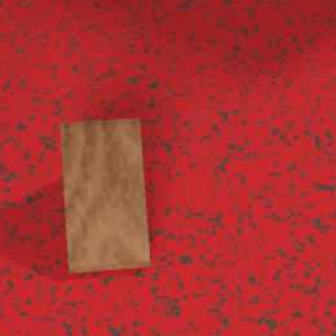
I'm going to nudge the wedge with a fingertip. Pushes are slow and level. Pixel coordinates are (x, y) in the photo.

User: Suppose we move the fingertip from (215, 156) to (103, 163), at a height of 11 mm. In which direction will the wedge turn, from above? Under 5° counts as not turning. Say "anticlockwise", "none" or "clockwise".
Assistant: anticlockwise
